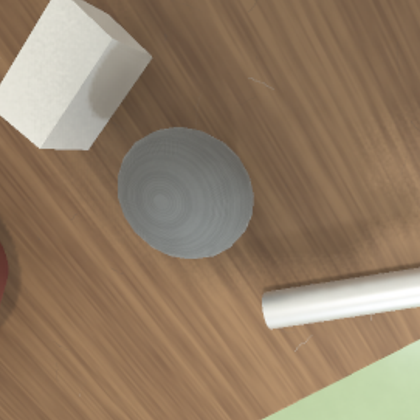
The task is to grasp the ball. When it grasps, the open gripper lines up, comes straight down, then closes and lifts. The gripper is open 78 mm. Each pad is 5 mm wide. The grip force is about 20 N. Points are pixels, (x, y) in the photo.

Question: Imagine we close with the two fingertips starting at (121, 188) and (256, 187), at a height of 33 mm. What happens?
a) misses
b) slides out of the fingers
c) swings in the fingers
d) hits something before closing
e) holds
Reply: e
